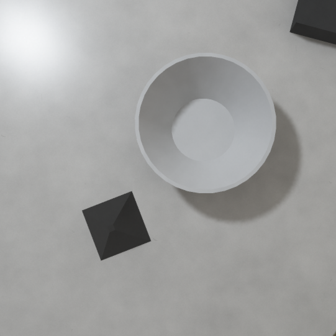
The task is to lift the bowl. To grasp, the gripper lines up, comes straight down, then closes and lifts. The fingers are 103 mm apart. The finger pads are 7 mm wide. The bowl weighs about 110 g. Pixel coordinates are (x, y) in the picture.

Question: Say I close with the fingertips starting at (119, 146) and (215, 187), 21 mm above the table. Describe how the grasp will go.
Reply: A finger hits the bowl on the way in.
